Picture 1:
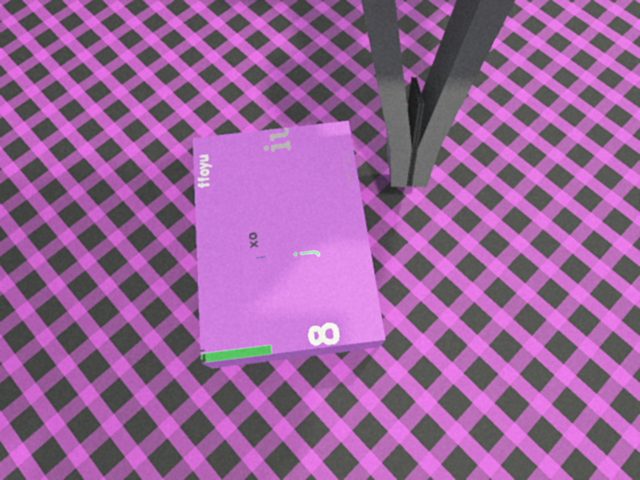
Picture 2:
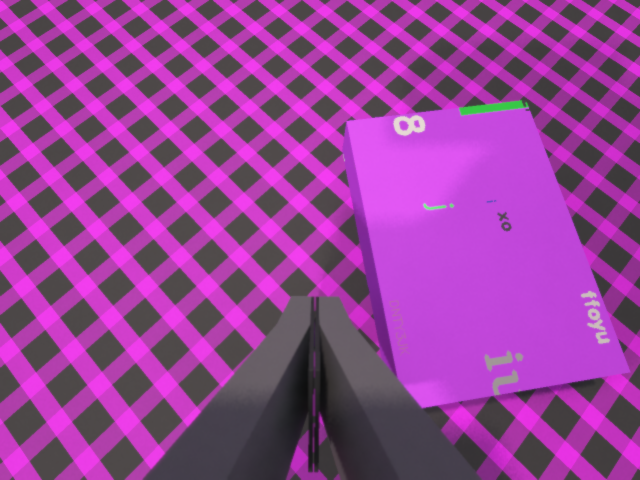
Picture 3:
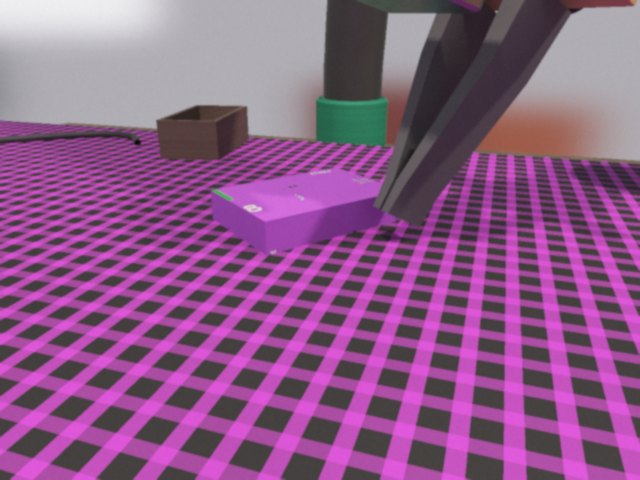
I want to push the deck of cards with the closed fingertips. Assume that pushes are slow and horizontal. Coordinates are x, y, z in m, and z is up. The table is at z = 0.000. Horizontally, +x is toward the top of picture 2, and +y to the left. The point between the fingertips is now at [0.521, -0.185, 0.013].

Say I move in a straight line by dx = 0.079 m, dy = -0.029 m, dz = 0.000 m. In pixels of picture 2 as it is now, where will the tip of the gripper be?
[397, 103]

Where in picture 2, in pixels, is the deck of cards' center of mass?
[460, 241]

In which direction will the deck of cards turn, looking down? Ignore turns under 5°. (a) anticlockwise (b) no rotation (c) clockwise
c

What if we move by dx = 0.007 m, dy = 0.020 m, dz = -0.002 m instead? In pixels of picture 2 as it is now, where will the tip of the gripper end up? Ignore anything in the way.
[248, 308]
